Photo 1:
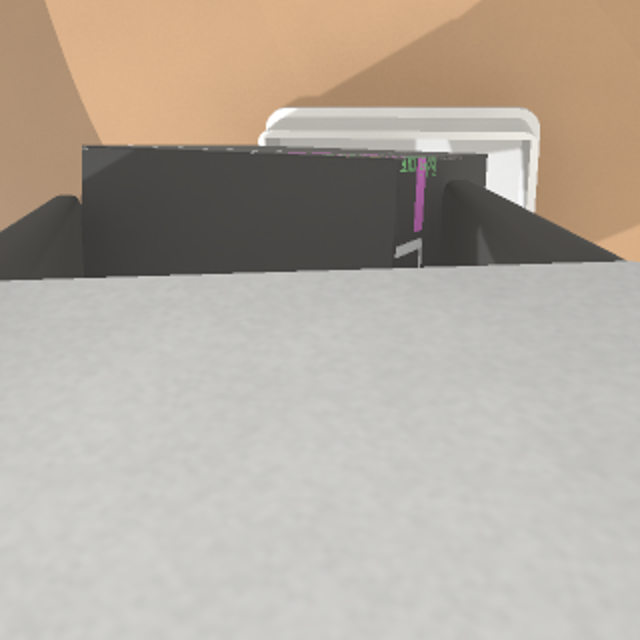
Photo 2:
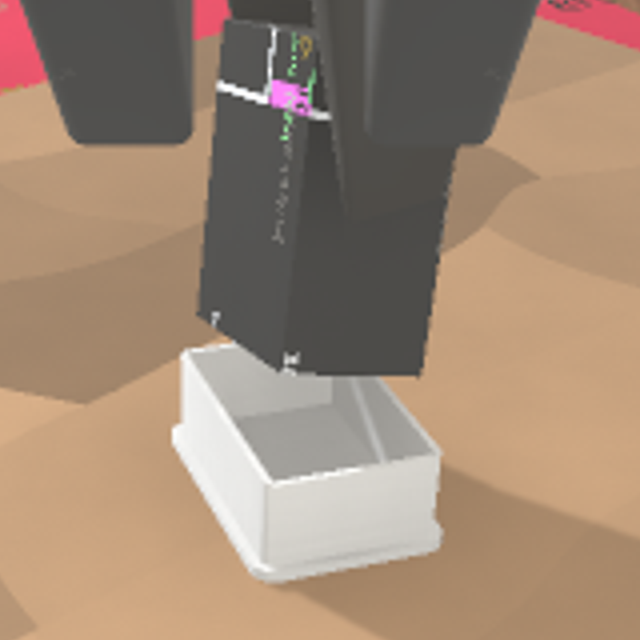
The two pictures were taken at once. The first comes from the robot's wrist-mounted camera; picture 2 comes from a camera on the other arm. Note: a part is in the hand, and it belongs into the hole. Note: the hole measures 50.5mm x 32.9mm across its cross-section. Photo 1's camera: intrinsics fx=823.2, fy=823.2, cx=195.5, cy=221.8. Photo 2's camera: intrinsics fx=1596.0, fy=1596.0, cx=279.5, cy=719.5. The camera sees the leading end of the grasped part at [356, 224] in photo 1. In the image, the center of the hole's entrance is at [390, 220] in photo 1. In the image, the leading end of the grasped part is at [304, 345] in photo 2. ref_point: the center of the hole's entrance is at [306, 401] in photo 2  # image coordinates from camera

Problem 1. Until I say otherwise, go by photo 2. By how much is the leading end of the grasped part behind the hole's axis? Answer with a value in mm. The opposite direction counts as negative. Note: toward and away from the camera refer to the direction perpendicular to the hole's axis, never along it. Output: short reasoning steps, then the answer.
Photo 2: leading end at [304, 345], hole at [306, 401]
Photo 1: leading end at [356, 224], hole at [390, 220]
Let g be the gap along the axis, d the offset away from photo 2's camera, and s the offset to the right in photo 2
s ≈ -0.9 mm
In photo 2 it looks 10.7 mm out along the axis: 0.87 g + 0.5 d = 10.7
In photo 1 it looks -5.9 mm across the axis (right is positive): -0.98 d + 0.21 s = -5.9
Solving: g = 8.9 mm, d = 5.8 mm
Final answer: 5.8
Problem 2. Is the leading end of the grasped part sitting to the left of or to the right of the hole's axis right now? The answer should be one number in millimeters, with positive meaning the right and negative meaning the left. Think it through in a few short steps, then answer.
Leading end at [304, 345], hole at [306, 401]
Gap along the axis ≈ 9.0 mm
Pushed straight in, it lands at [302, 386]
Its miss has a component of 4.7 px to the left
Scale that way ≈ 5.04 px/mm
Offset = 4.7 / 5.04 = 0.9 mm
Final answer: -0.9
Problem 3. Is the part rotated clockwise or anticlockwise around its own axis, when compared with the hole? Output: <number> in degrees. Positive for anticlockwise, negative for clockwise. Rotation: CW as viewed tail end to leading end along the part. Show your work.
Across its leading end, its midline runs from [235, 343] to [370, 347]
Matched to the hole, that would run from [235, 343] to [370, 347]
So it's rolled about 0°
Final answer: 0
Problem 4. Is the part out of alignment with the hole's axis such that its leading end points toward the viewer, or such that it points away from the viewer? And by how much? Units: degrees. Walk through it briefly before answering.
If it were straight, the part would be seen about 62° from end-on
It's seen about 78° from end-on
Its tail end leans 78 - 62 = 16° away from the viewer, so its leading end points toward the viewer
Final answer: Toward, 16 degrees
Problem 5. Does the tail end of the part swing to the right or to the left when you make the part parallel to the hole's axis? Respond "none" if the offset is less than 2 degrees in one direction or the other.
Left
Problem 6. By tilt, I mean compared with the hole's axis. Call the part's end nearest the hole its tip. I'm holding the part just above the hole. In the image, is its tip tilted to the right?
No
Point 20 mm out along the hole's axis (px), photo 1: [383, 249]
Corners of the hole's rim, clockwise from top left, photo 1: [264, 137], [531, 140], [519, 305], [267, 289]
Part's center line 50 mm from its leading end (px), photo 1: [241, 254]
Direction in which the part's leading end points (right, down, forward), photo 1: [0.49, -0.08, 0.87]
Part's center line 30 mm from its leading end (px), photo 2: [323, 186]
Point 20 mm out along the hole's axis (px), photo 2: [310, 307]
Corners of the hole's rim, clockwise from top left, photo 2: [186, 353], [335, 331], [435, 453], [272, 481]
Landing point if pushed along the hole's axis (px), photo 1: [361, 212]
